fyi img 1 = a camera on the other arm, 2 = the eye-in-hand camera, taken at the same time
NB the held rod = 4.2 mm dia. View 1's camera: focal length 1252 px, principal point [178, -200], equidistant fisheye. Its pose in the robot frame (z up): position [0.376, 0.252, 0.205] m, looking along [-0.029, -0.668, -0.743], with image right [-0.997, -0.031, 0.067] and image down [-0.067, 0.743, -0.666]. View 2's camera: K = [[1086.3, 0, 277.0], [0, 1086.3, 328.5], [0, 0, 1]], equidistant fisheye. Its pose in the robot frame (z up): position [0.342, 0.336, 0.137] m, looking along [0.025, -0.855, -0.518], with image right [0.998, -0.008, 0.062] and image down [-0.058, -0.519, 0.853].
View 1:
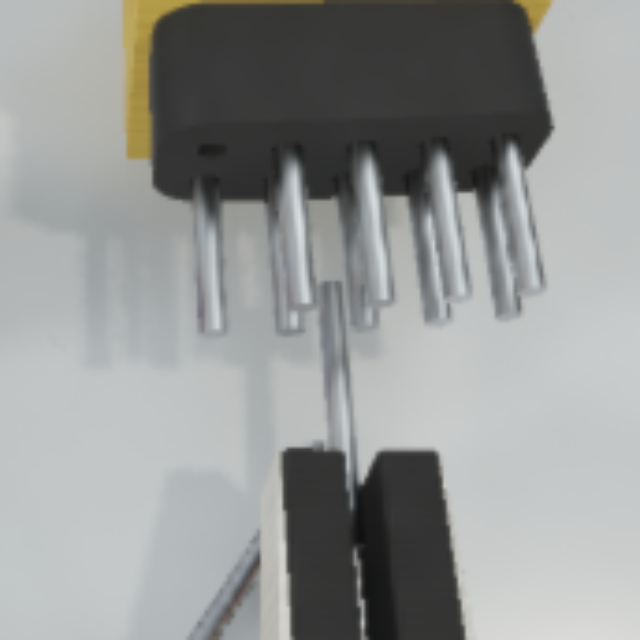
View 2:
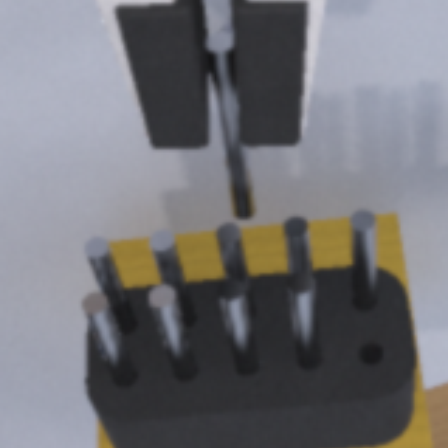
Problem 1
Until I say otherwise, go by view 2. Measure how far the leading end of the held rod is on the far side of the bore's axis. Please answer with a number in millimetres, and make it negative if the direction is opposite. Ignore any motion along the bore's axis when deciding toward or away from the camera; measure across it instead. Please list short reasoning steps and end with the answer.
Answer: View 2: tip at [244, 210], bore at [371, 353]
View 1: tip at [329, 285], bore at [211, 150]
Let g be the gap along the axis, d the offset away from view 2's camera, and s the offset to the right in view 2
s ≈ -19.5 mm
In view 2 it looks 25.3 mm out along the axis: 0.49 g + 0.86 d + 0.09 s = 25.3
In view 1 it looks 22.7 mm out along the axis: 0.9 g + 0.43 d - 0.05 s = 22.7
Solving: g = 12.5 mm, d = 24.3 mm
=> 24.3

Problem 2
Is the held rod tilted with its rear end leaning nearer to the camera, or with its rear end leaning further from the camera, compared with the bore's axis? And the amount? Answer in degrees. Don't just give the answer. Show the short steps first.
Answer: If it were straight, the held rod would be seen about 38° from end-on
It's seen about 36° from end-on
Its rear end leans 38 - 36 = 2° nearer to the camera, so its tip points further from the camera
=> Nearer, 2°
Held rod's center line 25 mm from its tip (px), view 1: [341, 437]
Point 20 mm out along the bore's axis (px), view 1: [219, 281]
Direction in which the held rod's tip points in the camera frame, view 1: [-0.02, -0.73, 0.69]
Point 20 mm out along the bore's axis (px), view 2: [370, 290]
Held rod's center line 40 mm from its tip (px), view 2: [221, 52]
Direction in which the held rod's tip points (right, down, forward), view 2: [0.06, 0.49, 0.87]
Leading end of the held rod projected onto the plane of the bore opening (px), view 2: [251, 252]
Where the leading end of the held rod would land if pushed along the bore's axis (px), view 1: [321, 211]

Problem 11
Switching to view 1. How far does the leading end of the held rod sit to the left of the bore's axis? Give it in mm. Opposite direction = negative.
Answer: -15.6
